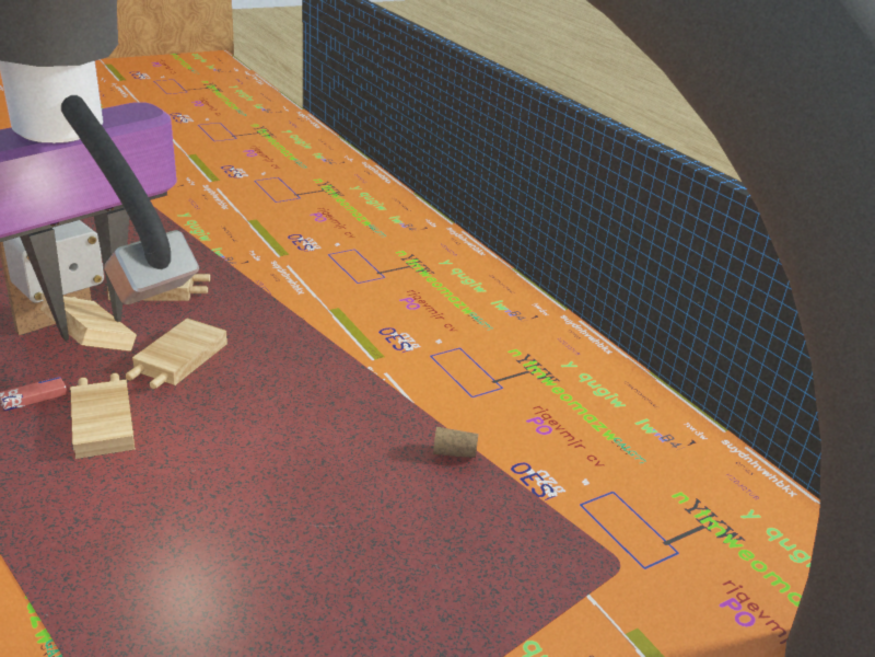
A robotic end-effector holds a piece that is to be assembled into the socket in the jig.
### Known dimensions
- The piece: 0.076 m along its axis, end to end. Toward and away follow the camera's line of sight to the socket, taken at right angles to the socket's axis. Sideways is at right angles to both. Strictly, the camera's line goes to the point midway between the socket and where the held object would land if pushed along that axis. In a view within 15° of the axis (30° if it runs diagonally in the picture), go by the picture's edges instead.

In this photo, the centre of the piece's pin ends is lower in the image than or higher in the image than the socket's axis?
Lower
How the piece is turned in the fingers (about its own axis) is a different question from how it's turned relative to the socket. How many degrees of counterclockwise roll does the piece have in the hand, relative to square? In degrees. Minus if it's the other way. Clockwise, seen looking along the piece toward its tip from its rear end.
-29
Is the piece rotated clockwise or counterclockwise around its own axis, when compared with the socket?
Clockwise
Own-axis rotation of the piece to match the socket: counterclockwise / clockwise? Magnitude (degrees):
Counterclockwise, 28 deg
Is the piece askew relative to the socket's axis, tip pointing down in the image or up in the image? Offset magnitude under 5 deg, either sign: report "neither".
neither
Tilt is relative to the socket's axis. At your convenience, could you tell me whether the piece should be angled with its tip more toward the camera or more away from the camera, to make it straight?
Toward
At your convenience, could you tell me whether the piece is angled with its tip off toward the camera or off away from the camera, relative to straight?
Away
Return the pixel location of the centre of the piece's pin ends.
(58, 297)
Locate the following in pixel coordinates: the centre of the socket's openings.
(59, 271)
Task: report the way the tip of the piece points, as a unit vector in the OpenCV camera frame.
[-0.69, -0.38, 0.62]
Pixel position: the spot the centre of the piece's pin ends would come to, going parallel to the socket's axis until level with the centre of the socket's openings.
(52, 292)
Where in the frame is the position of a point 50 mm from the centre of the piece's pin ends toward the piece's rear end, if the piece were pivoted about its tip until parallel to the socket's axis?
(92, 328)
